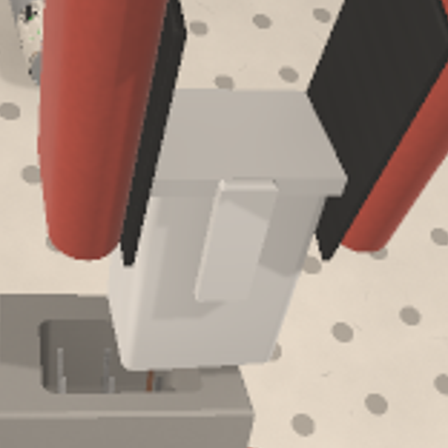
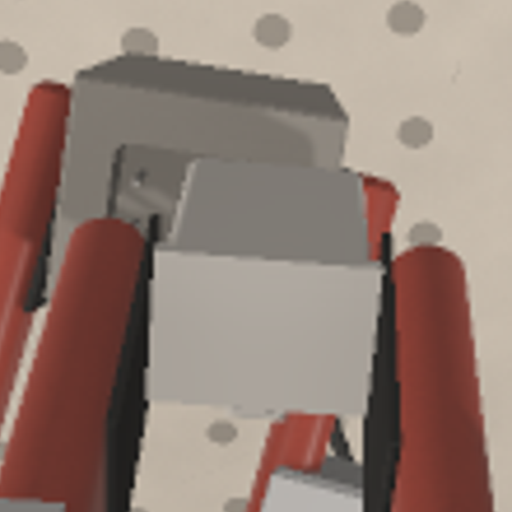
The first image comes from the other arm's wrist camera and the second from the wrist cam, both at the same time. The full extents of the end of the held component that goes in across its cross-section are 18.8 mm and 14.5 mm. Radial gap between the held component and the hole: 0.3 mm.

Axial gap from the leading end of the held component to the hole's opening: 3.6 mm
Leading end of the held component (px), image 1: (187, 325)
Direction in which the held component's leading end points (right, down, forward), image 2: [-0.04, -0.36, 0.93]
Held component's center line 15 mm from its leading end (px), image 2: (267, 279)

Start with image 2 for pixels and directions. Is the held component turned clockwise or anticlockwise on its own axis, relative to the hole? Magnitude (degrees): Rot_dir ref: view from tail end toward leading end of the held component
4.2 deg anticlockwise

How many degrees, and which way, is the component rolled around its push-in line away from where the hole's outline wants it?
4.2° counterclockwise.
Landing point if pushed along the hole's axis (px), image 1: (184, 348)
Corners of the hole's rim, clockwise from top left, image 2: (116, 140), (290, 168), (270, 299), (97, 273)
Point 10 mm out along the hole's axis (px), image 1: (124, 287)
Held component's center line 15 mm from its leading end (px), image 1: (207, 233)

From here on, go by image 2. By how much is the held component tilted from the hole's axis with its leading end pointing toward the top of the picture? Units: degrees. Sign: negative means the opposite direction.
11.3

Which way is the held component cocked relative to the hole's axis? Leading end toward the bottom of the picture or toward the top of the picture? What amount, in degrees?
11.3 deg up
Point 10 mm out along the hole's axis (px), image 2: (188, 236)
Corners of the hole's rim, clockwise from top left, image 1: (38, 319), (185, 321), (205, 392), (42, 393)
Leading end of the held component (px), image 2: (272, 226)
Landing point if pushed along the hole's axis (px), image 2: (272, 220)

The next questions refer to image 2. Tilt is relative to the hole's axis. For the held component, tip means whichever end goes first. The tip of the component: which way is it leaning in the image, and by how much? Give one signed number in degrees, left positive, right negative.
-1.9°

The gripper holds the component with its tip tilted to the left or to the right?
The tip is tilted to the right.
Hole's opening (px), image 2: (194, 221)
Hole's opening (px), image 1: (118, 354)

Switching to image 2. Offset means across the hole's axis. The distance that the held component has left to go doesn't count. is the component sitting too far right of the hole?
yes

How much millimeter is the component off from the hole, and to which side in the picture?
8.7 mm to the right

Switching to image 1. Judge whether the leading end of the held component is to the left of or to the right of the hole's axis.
Right

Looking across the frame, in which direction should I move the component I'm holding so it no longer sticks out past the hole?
To the left.

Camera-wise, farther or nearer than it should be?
Farther

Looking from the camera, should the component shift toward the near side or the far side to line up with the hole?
Near side
